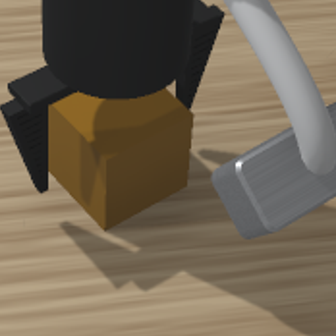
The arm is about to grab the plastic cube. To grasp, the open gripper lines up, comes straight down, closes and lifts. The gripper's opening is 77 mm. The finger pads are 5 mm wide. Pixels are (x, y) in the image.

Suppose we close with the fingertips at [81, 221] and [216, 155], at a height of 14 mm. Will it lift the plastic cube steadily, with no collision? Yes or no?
Yes
